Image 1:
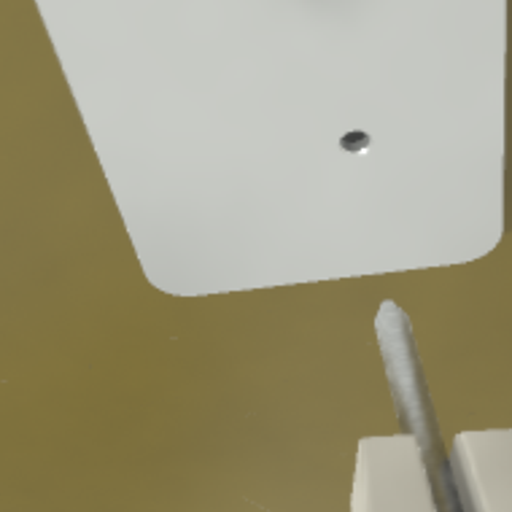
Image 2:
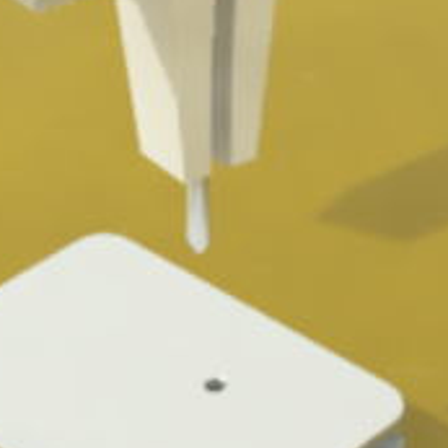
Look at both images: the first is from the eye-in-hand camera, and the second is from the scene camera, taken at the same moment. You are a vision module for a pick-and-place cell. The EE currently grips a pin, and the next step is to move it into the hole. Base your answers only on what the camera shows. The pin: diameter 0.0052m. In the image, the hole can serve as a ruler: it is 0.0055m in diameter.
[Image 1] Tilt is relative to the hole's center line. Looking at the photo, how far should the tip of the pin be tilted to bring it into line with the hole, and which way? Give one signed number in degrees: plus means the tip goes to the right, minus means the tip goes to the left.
2.9°
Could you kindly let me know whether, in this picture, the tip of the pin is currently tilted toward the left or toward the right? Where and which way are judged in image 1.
The tip is tilted toward the left.
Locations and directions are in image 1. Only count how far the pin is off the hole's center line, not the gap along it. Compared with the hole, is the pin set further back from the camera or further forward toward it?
Further forward
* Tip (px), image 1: x=387, y=304
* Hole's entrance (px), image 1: x=355, y=143
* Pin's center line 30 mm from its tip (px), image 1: x=438, y=502
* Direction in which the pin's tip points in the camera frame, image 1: [-0.03, -0.62, 0.79]
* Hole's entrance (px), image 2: x=215, y=383
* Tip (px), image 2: x=199, y=250
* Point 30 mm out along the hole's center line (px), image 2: x=209, y=282
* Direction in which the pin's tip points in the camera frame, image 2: [0.02, 0.86, 0.51]
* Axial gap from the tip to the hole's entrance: 38.1 mm
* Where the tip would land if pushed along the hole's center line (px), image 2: x=207, y=379
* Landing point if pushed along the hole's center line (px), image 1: x=353, y=134
